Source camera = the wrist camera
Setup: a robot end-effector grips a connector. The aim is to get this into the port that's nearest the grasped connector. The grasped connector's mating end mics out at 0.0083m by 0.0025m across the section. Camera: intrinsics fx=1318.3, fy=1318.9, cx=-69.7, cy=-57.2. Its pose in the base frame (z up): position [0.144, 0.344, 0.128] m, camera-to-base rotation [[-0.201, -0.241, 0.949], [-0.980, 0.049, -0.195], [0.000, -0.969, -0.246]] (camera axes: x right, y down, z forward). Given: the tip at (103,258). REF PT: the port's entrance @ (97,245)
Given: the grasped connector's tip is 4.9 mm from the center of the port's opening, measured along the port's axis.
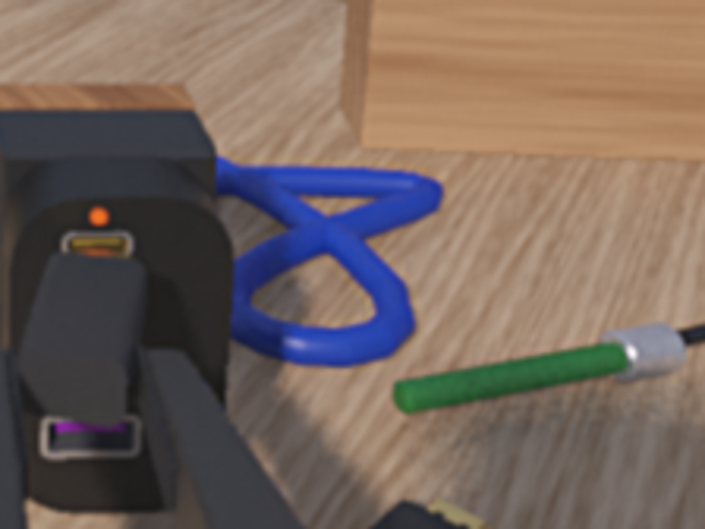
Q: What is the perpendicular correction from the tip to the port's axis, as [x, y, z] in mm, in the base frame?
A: [0.0, 0.1, -0.6]
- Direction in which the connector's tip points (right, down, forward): [0.24, -0.23, 0.94]
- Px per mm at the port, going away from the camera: 6.7

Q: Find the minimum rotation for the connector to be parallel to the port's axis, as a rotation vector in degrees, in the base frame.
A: [0, -1, 15]

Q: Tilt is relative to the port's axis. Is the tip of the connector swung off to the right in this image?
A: Yes.

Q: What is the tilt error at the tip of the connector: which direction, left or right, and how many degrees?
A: Right, 14°

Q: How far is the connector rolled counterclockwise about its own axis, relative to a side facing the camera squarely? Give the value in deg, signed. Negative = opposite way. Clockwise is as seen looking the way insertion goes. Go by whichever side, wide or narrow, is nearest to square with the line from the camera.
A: 11

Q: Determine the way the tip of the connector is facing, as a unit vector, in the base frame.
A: [0.90, -0.43, -0.01]

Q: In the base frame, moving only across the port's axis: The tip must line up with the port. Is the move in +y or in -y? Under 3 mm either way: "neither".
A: neither
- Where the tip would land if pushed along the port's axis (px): (98,240)

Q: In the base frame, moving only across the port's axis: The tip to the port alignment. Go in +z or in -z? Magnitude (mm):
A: 1 mm -z

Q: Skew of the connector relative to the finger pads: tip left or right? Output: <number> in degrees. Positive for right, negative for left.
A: 14

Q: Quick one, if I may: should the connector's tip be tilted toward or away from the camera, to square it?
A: Toward

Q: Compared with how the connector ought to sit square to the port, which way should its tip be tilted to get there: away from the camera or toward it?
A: Toward it
